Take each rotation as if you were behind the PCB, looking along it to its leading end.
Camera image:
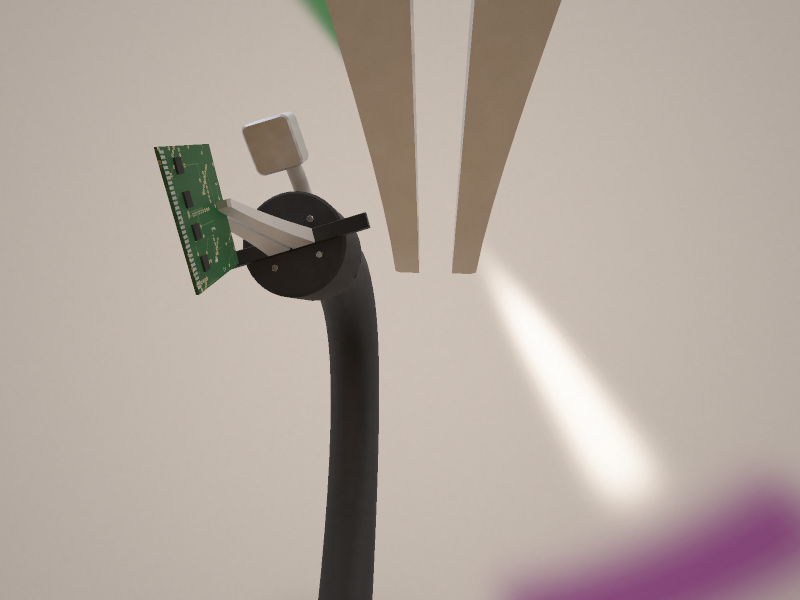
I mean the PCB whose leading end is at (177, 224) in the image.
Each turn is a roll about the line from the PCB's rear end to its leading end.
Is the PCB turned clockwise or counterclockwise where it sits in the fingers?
counterclockwise
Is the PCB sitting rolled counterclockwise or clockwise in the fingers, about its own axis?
counterclockwise
